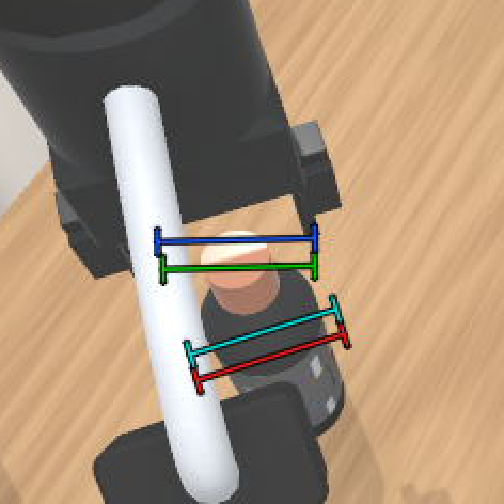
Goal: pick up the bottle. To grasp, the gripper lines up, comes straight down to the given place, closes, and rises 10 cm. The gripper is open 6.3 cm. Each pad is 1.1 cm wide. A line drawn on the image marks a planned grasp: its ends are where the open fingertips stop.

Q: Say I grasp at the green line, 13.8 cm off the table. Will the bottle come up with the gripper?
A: Yes
